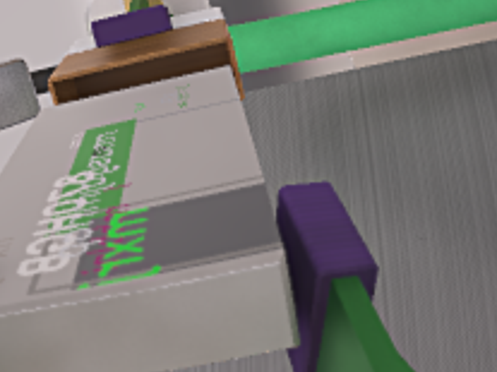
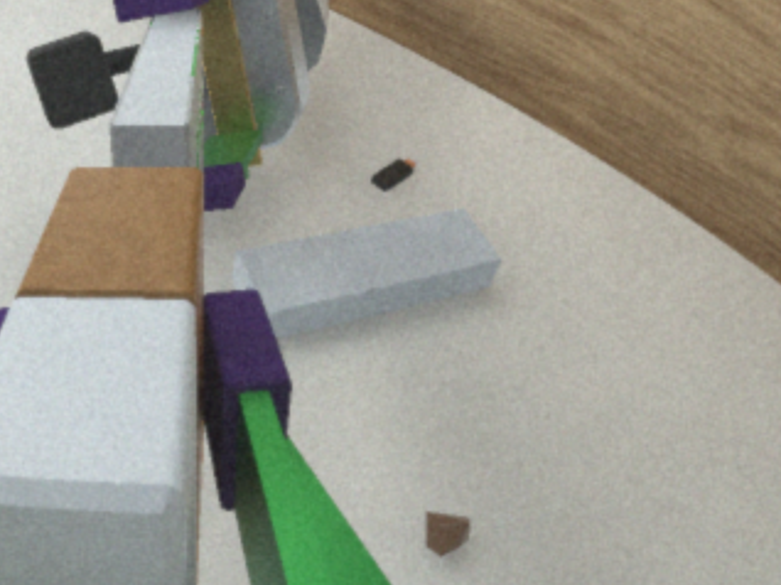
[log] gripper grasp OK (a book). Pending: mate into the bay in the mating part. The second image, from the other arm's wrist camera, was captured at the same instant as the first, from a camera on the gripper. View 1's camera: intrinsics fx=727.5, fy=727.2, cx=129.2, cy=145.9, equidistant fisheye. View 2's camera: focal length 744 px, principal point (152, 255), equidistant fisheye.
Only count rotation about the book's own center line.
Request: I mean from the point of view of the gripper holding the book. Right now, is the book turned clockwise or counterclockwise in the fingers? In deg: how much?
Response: 10.8° counterclockwise

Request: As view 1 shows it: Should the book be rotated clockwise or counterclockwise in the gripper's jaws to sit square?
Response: Clockwise

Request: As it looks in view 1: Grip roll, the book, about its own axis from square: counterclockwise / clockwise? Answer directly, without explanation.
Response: Counterclockwise
